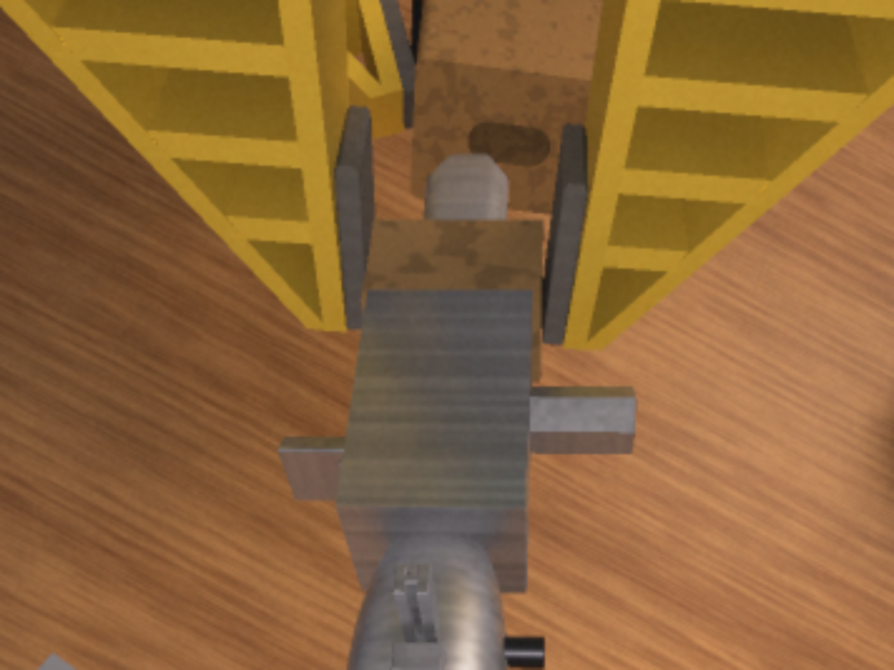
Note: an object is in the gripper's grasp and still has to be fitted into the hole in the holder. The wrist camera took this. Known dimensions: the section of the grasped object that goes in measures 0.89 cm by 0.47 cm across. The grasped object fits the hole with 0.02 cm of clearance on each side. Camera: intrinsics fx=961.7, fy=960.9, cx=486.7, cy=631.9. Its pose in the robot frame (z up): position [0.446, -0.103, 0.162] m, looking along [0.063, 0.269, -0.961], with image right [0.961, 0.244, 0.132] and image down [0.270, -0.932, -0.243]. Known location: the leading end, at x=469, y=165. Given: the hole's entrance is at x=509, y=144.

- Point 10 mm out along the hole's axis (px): x=506, y=207

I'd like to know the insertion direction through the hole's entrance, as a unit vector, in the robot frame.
[-0.17, 0.97, -0.20]

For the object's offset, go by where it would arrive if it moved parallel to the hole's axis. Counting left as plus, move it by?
-4.3 mm

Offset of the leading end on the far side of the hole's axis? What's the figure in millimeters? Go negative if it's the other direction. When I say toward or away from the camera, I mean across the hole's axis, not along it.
-0.2

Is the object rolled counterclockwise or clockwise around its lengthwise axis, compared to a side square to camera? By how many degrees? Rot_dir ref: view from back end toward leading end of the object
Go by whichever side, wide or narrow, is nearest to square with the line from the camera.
8 degrees counterclockwise

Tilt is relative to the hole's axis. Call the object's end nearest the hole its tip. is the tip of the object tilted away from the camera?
yes

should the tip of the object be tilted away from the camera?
no
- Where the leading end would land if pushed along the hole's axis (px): x=471, y=140

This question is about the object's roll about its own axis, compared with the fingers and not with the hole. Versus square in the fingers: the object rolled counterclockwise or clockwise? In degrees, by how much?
6 degrees counterclockwise
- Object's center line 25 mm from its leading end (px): x=455, y=330

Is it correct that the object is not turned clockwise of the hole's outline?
Yes

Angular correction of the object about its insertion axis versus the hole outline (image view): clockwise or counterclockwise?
clockwise
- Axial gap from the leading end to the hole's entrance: 4.2 mm

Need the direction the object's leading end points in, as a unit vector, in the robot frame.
[-0.16, 0.96, -0.24]

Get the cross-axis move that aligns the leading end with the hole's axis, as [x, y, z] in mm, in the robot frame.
[4.2, 0.8, 0.2]
